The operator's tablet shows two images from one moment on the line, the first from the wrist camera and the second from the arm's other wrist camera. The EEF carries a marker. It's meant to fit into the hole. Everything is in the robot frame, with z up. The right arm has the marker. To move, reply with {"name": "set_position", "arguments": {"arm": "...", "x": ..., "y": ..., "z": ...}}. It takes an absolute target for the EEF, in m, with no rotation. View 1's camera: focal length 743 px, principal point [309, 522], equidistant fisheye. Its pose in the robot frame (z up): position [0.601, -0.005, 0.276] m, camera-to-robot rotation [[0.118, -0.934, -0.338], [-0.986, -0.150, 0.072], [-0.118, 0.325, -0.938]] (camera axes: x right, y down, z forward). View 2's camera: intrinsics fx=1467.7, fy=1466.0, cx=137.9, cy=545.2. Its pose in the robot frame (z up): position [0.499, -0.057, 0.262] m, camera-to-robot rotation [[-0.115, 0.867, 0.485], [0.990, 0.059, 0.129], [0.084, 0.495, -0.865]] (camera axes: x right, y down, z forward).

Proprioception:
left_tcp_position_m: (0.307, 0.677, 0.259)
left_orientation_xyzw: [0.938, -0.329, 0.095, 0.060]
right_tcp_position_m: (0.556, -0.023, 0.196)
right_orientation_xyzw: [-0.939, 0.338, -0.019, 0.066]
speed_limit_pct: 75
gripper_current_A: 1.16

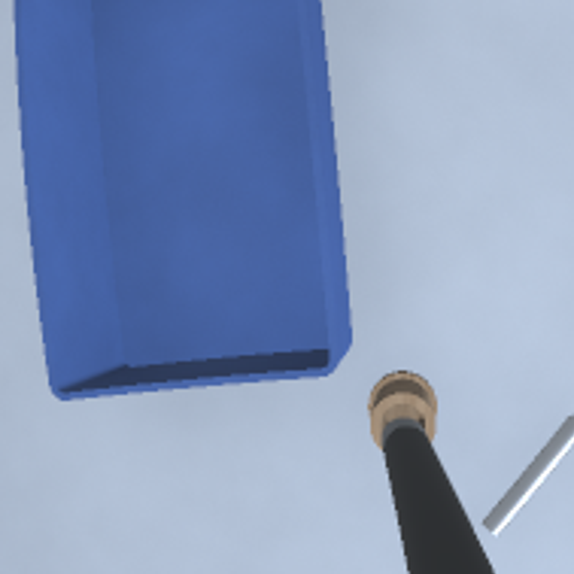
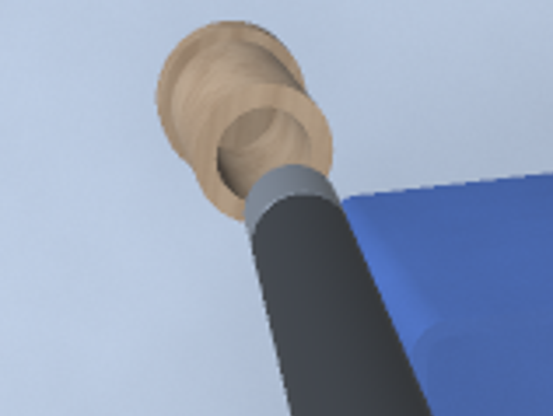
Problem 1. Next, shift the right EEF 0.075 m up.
{"name": "set_position", "arguments": {"arm": "right", "x": 0.556, "y": -0.023, "z": 0.271}}
